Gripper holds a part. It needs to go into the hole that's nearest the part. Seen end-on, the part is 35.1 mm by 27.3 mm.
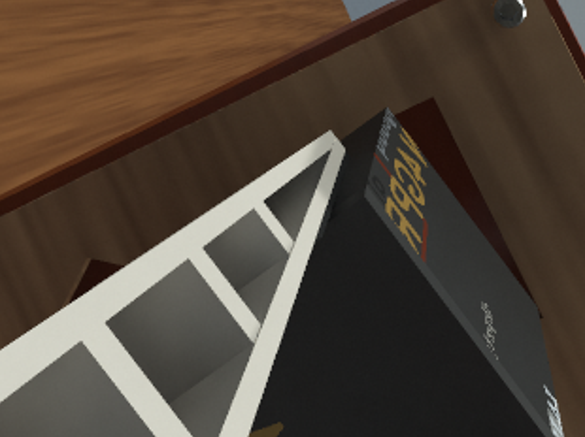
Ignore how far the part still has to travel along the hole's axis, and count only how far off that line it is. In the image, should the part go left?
No
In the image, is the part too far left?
Yes
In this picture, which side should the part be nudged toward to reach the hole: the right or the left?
It should be nudged toward the right.
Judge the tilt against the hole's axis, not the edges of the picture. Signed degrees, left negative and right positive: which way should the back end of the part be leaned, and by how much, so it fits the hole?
-5°
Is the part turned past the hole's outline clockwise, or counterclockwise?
counterclockwise
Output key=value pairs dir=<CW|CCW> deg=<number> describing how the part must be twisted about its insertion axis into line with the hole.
dir=CW deg=10
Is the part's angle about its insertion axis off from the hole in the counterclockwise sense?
Yes.
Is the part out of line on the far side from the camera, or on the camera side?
On the camera side, 3.4 mm.
